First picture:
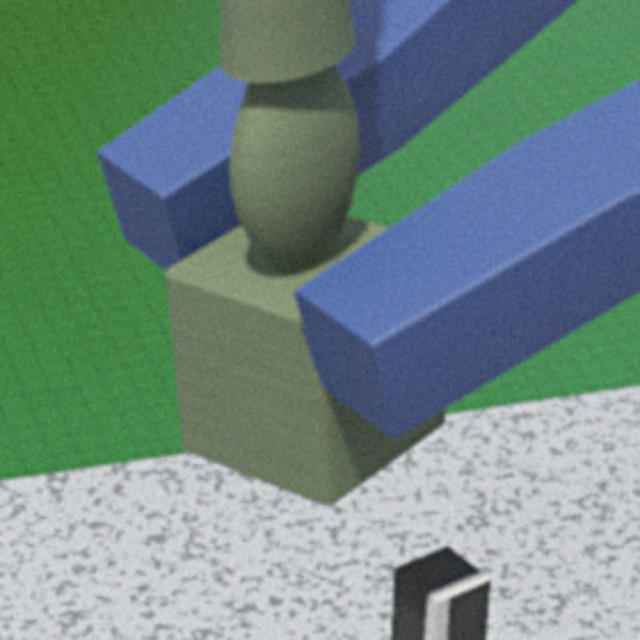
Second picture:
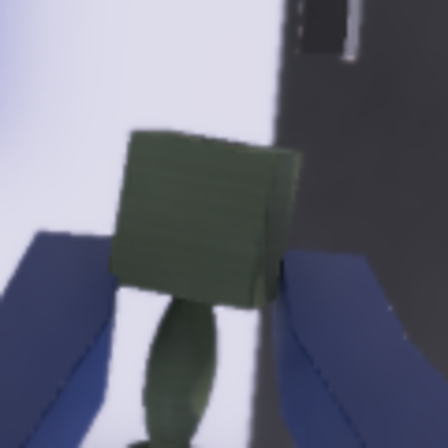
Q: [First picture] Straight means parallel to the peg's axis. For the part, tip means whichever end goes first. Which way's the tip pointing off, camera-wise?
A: Toward the camera.

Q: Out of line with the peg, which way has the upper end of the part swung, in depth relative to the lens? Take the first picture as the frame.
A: Away from the lens

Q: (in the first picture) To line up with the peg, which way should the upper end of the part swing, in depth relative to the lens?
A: Toward the lens

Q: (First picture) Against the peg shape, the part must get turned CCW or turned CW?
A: CW

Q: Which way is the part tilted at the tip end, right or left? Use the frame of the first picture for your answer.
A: Right

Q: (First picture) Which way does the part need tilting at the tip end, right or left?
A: Left

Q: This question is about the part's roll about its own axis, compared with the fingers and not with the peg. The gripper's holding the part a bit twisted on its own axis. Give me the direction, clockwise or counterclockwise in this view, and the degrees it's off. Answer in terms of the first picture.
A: Counterclockwise, 14°

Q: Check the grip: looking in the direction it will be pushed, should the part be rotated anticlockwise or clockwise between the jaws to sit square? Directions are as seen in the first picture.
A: It should be rotated clockwise between the jaws.

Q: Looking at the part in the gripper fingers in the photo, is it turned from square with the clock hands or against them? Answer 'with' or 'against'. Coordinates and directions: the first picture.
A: against

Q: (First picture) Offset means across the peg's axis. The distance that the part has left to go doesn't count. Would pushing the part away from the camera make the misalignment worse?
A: Yes

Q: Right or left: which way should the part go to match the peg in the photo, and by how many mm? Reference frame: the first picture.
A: Right, 10.7 mm

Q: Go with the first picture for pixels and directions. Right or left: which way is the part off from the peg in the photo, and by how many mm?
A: Left, 10.7 mm

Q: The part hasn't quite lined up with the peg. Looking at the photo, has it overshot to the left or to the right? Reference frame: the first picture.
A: It has overshot to the left.
